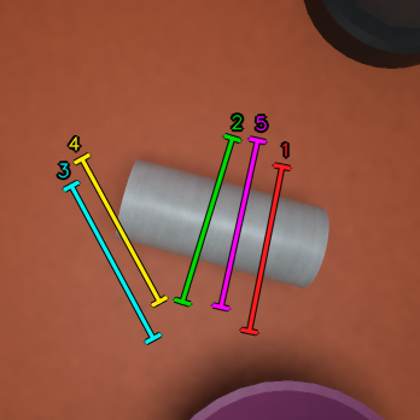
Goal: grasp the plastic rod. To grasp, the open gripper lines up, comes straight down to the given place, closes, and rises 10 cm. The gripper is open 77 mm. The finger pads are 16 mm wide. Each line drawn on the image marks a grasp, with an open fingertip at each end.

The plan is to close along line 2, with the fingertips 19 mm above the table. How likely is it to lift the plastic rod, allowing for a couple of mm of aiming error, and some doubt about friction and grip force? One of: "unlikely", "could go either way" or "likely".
likely
